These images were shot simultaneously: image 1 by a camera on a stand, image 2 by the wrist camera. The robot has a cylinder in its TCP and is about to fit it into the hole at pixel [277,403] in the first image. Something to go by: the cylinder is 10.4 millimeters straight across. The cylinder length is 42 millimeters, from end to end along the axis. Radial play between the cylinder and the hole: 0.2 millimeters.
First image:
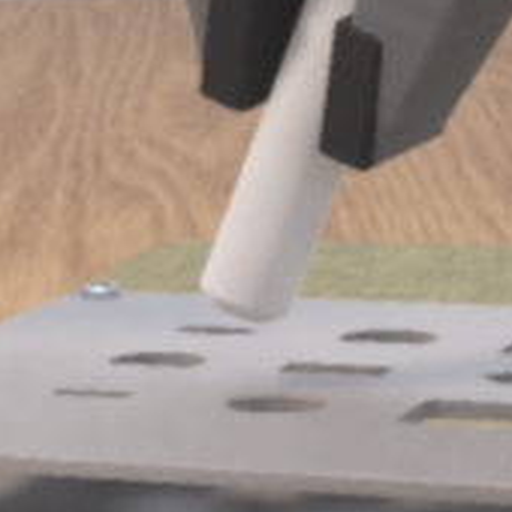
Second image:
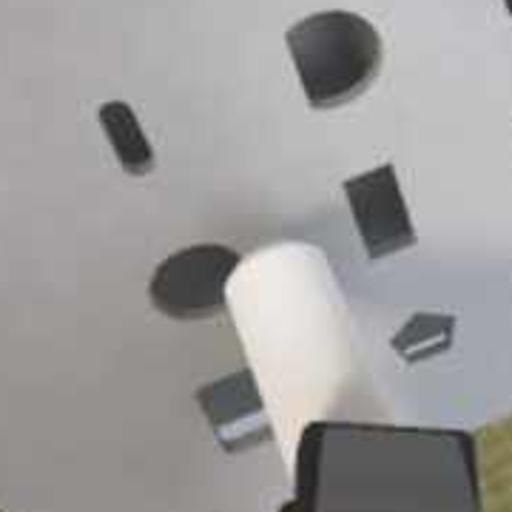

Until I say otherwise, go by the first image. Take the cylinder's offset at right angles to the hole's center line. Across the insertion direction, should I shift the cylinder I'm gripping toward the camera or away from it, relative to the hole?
I should shift it toward the camera.
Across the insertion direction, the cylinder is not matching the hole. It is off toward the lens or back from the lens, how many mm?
Back from the lens, 10 mm.
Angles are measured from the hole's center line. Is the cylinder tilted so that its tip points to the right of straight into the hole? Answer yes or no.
no
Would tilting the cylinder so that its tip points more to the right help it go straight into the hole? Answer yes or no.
yes
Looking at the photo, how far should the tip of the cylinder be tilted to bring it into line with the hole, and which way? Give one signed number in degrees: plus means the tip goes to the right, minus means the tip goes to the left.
20°
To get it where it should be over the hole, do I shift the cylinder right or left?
right
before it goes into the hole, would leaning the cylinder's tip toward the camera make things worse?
no
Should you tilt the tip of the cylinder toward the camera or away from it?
toward
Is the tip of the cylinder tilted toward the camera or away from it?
away
